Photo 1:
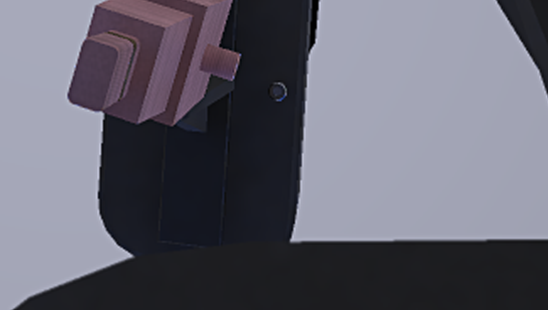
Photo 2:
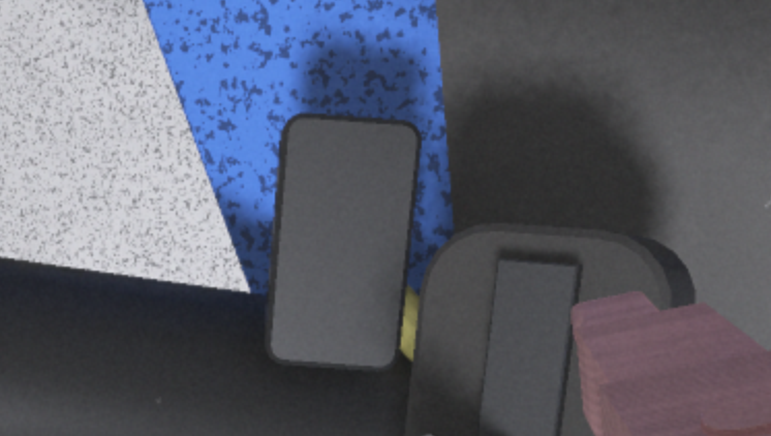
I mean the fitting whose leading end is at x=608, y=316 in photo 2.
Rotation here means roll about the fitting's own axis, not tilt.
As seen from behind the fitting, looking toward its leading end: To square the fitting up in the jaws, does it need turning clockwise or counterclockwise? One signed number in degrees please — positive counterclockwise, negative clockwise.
-13
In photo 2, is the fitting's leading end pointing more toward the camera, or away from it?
Away
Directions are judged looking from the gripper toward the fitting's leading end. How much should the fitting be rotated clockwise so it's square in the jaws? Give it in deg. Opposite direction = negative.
+13
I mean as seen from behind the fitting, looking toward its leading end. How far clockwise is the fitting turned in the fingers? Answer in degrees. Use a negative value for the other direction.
-13
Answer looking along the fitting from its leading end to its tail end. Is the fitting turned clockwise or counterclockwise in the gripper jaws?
Clockwise
